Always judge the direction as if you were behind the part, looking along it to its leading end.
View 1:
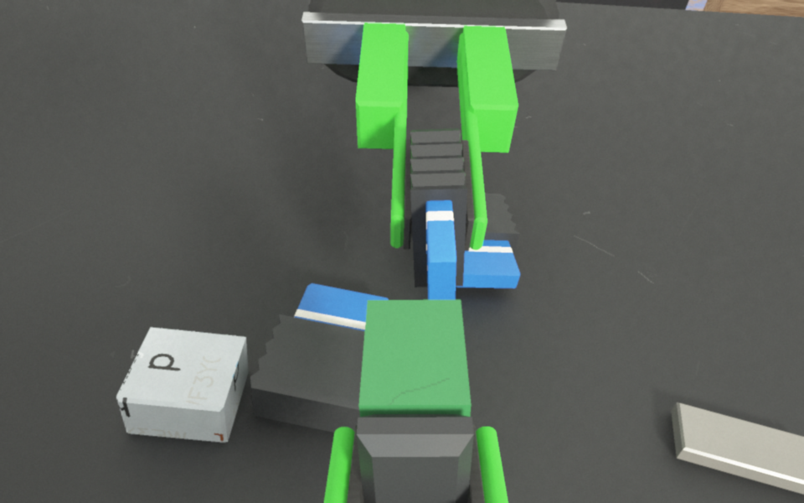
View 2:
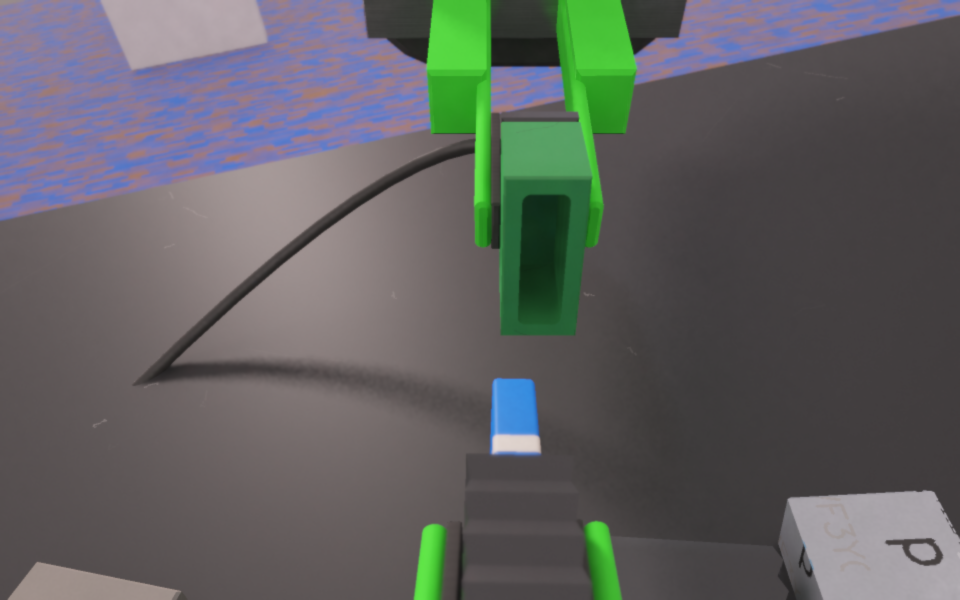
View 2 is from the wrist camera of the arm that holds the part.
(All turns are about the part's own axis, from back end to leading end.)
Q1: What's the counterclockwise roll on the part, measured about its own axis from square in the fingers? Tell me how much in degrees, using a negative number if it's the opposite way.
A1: -4
